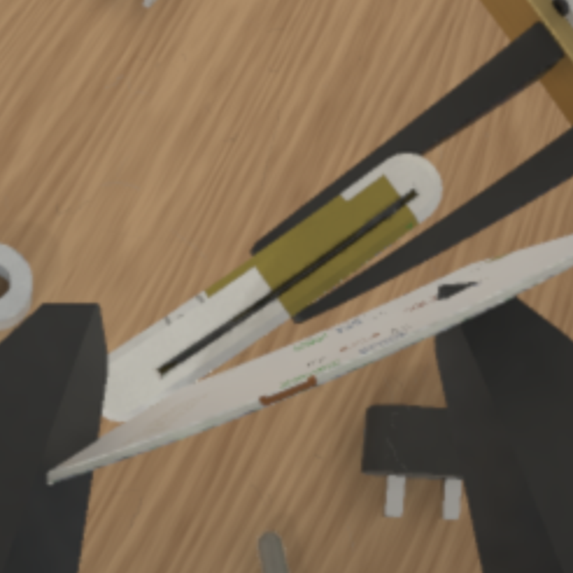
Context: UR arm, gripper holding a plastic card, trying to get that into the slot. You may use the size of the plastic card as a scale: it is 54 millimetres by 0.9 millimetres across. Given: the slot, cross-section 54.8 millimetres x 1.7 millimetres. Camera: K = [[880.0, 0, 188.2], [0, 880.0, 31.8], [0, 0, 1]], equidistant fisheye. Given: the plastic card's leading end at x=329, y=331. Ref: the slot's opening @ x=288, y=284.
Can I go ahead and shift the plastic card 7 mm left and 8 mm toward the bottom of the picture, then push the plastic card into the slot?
Not yet. That move goes the wrong way. Roll the plastic card 12.4° counterclockwise, as seen from its back end. Shift the plastic card 7 mm left and 8 mm toward the top of the picture. Then guide it straight in.
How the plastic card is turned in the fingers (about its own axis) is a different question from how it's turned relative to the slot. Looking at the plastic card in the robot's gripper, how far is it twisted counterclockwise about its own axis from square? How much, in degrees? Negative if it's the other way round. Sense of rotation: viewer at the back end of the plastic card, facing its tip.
19.9
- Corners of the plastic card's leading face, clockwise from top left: x=189, y=384, x=463, y=267, x=466, y=272, x=191, y=389
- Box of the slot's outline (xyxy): [158, 189, 416, 374]
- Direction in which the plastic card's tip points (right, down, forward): [0.14, 0.30, 0.94]
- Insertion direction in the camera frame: [0.14, 0.30, 0.94]
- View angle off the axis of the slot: 1.9°
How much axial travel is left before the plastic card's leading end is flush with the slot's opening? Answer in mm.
Can't tell exactly from nearly end-on: about 0 to 12 mm. A look from the side would settle it.
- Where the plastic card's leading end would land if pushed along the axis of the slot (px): x=329, y=331
